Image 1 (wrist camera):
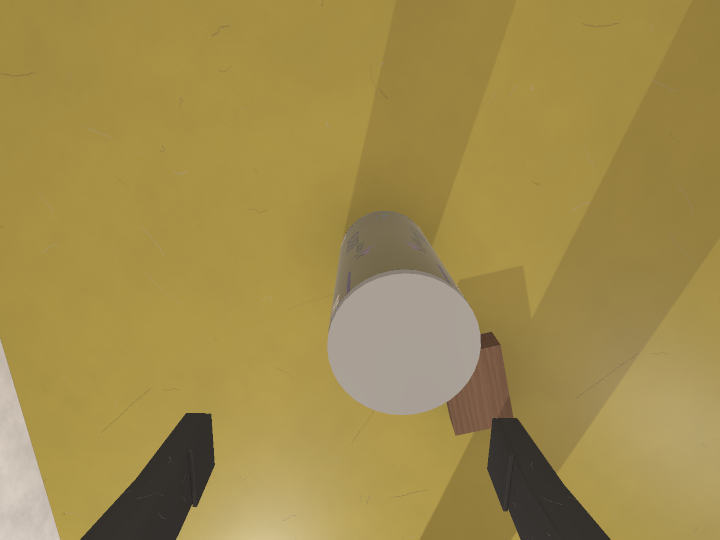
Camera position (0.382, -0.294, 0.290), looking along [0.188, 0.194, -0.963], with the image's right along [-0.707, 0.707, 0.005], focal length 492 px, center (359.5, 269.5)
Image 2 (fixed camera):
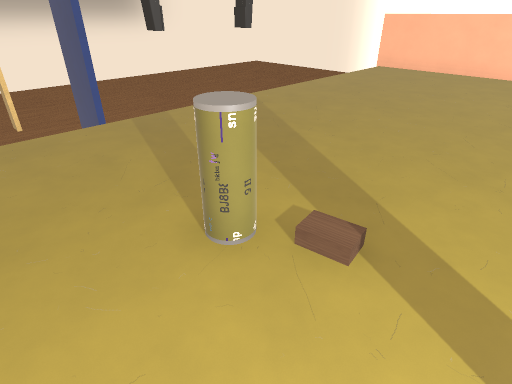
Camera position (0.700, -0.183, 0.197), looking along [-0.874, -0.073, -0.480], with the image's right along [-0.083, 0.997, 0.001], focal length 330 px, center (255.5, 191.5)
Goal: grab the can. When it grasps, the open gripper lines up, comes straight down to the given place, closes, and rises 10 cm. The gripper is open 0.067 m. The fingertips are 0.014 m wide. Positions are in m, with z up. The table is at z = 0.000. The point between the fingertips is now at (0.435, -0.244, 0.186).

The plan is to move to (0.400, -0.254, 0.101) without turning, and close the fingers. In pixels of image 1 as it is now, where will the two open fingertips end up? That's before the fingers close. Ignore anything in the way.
(312, 236) and (483, 239)

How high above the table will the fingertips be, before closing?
0.101 m

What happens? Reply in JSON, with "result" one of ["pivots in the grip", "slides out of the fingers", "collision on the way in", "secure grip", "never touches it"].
{"result": "slides out of the fingers"}

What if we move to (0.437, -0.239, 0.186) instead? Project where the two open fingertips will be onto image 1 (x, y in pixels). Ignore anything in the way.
(223, 454) and (495, 458)

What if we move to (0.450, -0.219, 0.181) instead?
(253, 517) and (501, 521)
